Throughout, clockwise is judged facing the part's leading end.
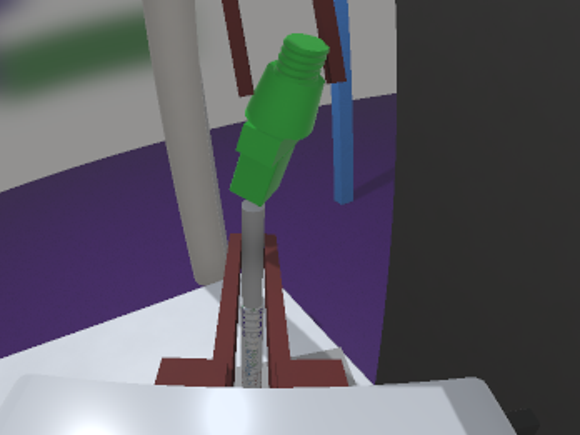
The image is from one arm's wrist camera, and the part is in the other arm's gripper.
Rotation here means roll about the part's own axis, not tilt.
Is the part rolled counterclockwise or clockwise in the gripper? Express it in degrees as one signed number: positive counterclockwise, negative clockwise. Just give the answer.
+30
